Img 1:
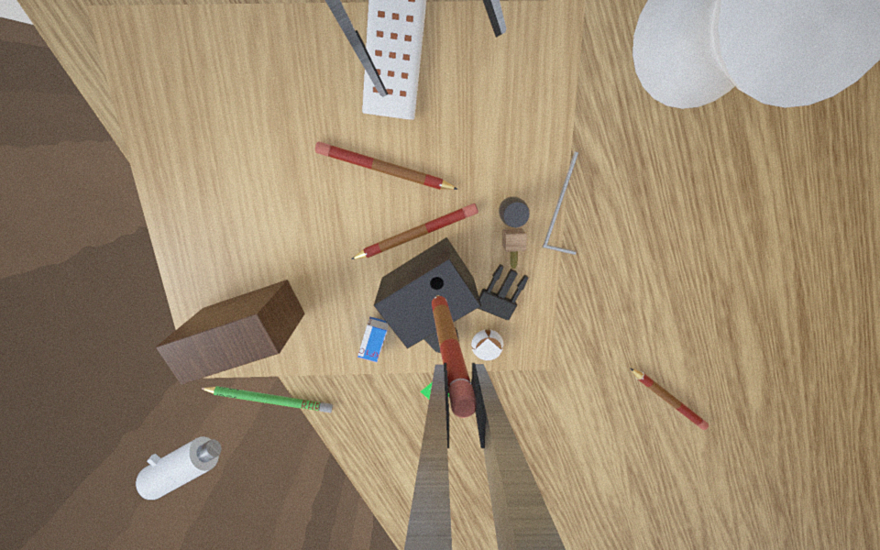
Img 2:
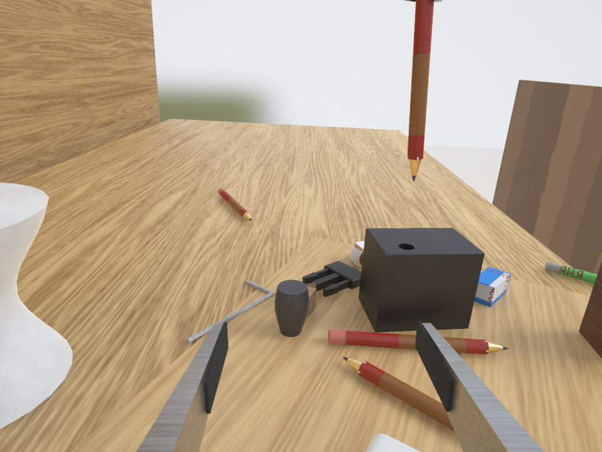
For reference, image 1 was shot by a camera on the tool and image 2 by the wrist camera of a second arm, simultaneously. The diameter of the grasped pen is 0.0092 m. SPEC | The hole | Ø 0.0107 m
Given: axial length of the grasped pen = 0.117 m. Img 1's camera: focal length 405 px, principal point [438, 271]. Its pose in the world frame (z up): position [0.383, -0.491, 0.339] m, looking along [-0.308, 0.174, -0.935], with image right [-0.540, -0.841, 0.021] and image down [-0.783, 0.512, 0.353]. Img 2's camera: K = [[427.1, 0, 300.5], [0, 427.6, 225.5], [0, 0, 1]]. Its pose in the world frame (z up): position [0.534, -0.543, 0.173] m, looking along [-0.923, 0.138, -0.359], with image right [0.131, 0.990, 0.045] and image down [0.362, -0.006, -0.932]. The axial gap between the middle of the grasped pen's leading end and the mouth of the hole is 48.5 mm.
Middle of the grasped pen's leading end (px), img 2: [413, 180]
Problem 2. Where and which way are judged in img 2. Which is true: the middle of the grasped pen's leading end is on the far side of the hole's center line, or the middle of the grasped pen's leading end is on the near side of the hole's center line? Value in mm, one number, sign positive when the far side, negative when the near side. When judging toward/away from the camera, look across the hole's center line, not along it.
-11.7
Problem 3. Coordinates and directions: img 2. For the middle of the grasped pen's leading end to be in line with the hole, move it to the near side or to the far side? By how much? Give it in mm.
Far side, 11.7 mm
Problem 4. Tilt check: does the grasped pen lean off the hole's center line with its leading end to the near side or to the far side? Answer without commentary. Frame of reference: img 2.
Far side
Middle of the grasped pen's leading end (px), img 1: [437, 295]
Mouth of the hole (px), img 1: [436, 283]
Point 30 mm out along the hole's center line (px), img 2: [412, 204]
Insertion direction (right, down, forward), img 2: [-0.05, 0.93, 0.36]
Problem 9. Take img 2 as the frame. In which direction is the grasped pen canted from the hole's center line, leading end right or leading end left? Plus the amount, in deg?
Right, 4°
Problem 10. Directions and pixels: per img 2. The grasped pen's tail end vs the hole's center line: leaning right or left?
Left
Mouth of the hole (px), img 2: [406, 246]
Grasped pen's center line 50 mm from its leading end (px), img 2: [419, 94]
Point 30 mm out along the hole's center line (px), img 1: [437, 300]
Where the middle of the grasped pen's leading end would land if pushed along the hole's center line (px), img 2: [403, 253]
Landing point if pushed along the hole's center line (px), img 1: [436, 268]
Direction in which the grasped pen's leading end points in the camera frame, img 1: [-0.08, -0.28, 0.96]
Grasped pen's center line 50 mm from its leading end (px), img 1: [445, 328]
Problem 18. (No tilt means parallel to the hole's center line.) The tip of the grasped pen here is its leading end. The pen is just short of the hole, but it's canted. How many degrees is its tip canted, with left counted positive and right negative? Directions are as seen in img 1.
+4°
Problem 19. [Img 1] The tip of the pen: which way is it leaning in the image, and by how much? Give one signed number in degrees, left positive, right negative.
4°
